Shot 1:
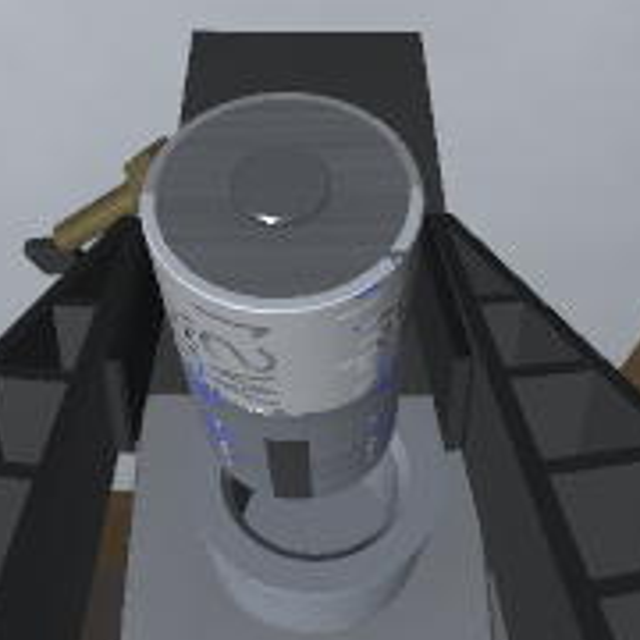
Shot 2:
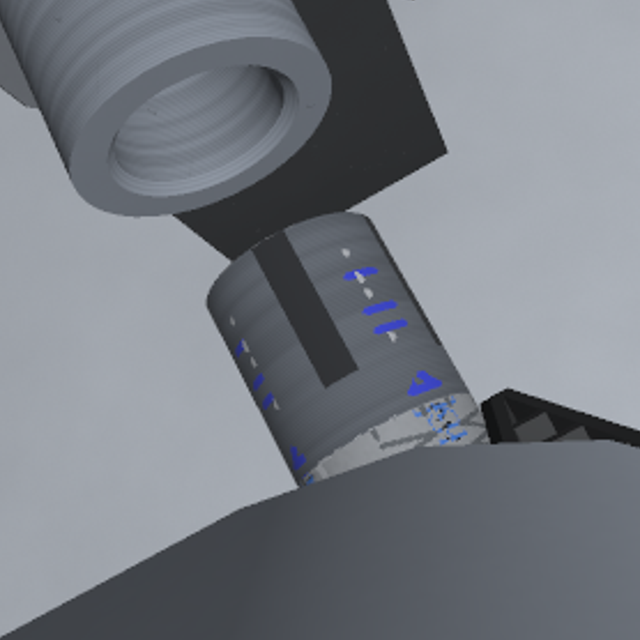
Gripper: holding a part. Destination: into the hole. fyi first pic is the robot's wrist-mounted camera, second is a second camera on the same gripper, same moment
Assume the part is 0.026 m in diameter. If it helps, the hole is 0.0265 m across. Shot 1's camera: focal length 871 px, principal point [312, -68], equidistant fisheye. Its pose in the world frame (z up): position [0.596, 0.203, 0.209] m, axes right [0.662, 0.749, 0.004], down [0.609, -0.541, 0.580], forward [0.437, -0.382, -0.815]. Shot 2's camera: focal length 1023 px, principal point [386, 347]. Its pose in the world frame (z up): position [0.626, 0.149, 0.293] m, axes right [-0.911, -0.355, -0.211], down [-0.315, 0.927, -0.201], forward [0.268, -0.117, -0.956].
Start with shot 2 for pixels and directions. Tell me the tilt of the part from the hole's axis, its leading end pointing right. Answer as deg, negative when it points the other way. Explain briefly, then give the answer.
Leading end at [290, 265]
20 mm back along its center line: [356, 387]
If it were straight, that would be at [352, 389]
The difference has a component of 4.2 px right
At about 7.44 px/mm, that's 4.2 / 7.44 = 0.6 mm
Its back end leans asin(0.6 / 20) = 2° that way, so its leading end points left
Answer: -2
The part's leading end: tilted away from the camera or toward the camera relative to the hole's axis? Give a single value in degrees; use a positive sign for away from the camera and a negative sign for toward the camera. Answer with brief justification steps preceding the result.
If it were straight, the part would be seen about 67° from end-on
It's seen about 68° from end-on
Its back end leans 68 - 67 = 1° away from the camera, so its leading end points toward the camera
Answer: -1
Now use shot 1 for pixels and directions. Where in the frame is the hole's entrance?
[315, 474]
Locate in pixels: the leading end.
[299, 413]
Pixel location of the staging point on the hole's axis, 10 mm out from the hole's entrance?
[315, 453]
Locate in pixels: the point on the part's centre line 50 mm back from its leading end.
[281, 189]
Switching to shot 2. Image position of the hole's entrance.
[206, 135]
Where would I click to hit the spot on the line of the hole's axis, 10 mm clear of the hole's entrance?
[233, 190]
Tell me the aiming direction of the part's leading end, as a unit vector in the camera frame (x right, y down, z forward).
[-0.47, -0.84, 0.26]
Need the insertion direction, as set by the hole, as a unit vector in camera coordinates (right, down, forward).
[-0.44, -0.85, 0.28]
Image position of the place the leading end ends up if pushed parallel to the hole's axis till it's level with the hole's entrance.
[222, 129]
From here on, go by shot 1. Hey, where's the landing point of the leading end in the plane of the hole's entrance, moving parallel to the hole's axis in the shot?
[300, 469]
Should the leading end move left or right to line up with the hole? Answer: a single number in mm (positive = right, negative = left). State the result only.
2.3
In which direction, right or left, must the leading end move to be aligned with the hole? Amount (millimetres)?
right, 2.3 mm
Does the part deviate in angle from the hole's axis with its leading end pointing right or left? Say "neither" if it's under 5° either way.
neither
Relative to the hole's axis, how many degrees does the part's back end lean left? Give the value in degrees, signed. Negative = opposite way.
1
